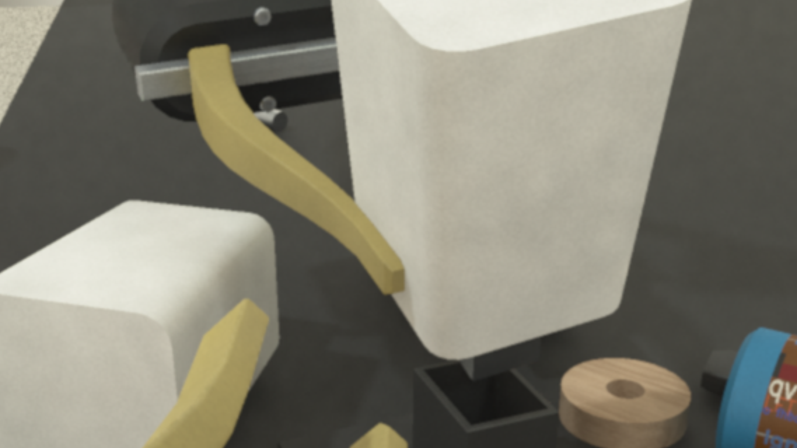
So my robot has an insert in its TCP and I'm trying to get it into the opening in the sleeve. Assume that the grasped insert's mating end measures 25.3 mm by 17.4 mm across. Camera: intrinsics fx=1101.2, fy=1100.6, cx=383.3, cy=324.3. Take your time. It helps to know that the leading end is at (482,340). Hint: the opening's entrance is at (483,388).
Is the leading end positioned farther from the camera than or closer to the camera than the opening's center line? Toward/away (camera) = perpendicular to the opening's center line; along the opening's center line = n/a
farther

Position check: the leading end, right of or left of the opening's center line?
left

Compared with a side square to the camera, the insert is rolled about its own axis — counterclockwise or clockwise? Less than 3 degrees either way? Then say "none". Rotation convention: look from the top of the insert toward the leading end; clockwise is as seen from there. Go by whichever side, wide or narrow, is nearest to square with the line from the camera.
counterclockwise

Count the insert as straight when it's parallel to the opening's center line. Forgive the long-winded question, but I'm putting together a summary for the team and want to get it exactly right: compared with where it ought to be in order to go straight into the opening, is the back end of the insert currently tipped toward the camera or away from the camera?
Toward

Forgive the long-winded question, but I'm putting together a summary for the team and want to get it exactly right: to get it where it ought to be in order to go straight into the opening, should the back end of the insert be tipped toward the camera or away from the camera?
Away

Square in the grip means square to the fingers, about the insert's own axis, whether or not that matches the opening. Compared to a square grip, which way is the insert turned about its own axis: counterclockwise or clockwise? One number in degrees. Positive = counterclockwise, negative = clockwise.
0

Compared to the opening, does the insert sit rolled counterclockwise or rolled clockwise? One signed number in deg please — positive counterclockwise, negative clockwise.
1

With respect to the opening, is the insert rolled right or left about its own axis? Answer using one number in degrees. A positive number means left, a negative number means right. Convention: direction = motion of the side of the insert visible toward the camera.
-1
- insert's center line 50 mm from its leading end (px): (490,167)
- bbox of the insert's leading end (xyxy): [431, 301, 535, 381]
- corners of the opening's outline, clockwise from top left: (422,369), (495,355), (548,408), (471,425)
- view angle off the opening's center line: 60 degrees
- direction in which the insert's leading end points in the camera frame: [0.03, 0.75, 0.67]
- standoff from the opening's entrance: 12.5 mm
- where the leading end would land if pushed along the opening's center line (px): (480,384)
